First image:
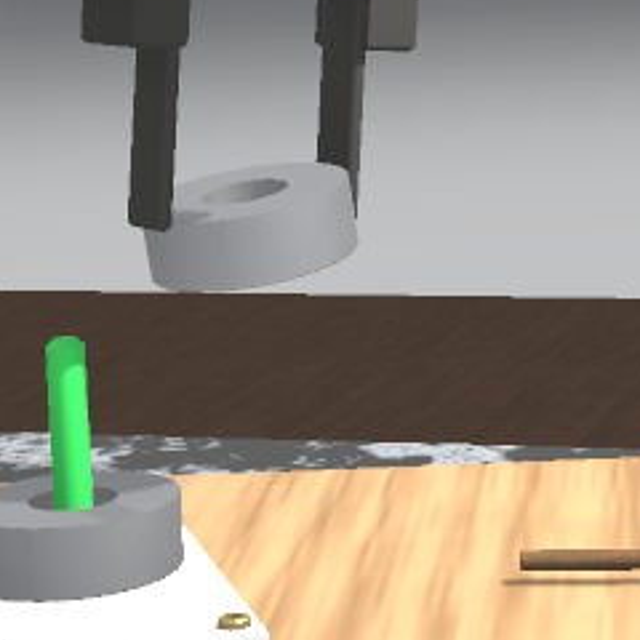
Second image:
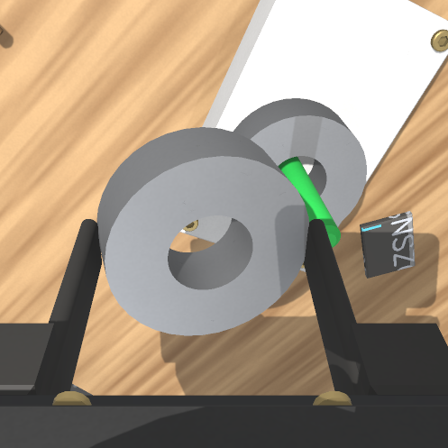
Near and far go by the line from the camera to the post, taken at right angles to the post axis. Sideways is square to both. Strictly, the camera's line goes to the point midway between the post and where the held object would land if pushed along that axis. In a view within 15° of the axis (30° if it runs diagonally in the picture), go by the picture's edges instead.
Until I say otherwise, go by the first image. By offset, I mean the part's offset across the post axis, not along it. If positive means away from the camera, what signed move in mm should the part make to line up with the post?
-7.2 mm
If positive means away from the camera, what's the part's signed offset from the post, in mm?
+7.2 mm
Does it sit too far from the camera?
Yes.
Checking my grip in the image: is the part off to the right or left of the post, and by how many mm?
Right, 40.4 mm
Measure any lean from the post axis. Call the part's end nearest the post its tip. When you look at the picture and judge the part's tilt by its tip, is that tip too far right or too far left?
The tip is too far right.
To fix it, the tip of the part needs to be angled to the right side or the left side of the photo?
It needs to be angled to the left side.
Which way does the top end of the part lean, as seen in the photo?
Left
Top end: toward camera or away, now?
toward
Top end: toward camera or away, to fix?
away
